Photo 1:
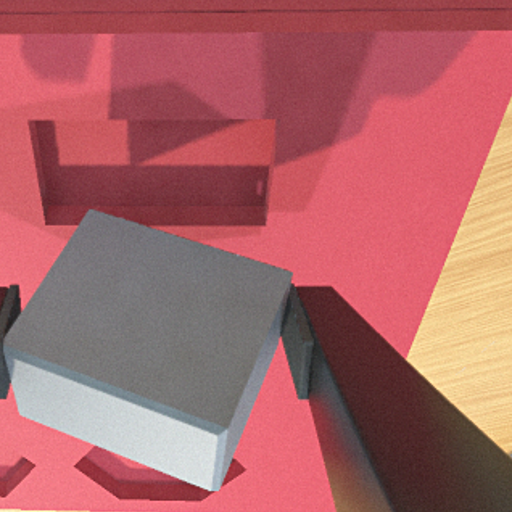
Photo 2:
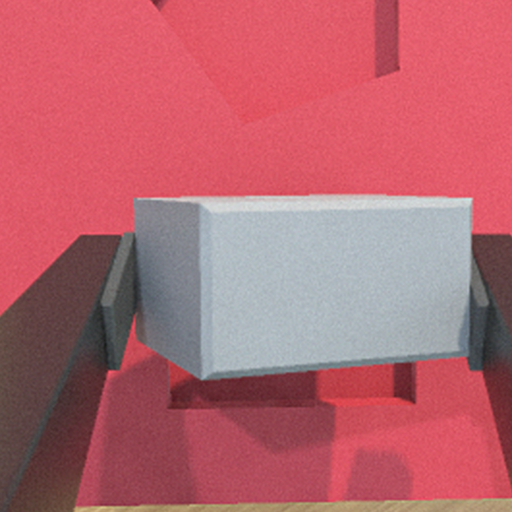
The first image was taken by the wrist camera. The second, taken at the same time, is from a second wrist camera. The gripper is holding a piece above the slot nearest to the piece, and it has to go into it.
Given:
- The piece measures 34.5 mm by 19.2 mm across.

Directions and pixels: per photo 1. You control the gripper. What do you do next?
Swing the piece's tail end 21.8° to the right, pivoting on its leading end. Move the piece 5.9 mm to the left and 11.8 mm nearer to the camera. Then push it straight in.
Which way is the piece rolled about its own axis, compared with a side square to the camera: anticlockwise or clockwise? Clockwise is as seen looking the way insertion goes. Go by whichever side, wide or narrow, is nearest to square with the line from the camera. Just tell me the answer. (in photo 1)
Anticlockwise
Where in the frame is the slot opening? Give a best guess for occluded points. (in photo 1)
[154, 176]
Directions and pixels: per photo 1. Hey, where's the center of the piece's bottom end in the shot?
[188, 273]
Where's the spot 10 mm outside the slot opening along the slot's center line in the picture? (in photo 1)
[152, 220]
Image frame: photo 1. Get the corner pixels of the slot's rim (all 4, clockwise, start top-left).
[27, 119], [280, 119], [266, 226], [45, 225]
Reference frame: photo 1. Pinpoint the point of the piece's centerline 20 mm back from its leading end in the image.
[140, 366]
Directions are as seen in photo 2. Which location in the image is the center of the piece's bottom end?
[250, 263]
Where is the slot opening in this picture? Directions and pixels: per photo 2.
[290, 331]
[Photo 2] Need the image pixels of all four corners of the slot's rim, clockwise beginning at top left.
[163, 258], [415, 253], [416, 404], [167, 409]
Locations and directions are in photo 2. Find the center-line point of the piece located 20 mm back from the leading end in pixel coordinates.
[308, 276]
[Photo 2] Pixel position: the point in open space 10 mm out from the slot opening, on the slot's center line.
[292, 343]
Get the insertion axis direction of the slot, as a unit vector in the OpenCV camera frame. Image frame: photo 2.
[0.00, -0.07, 1.00]
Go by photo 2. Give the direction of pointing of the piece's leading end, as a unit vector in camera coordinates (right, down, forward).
[-0.37, -0.05, 0.93]
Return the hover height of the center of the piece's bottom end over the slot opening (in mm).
10.9
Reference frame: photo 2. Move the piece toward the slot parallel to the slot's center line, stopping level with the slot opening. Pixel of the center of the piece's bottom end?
[252, 256]
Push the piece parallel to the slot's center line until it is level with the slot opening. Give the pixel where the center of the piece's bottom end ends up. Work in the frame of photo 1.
[187, 226]
